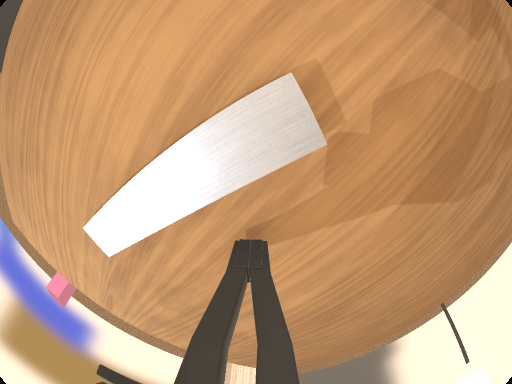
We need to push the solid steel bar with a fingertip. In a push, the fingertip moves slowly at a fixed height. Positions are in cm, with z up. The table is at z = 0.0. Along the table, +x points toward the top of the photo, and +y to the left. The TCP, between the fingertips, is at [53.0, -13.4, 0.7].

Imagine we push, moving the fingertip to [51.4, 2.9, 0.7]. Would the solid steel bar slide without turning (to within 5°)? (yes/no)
no

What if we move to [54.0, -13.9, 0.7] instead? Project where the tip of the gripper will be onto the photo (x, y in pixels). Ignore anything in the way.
[259, 237]

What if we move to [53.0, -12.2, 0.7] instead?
[234, 247]
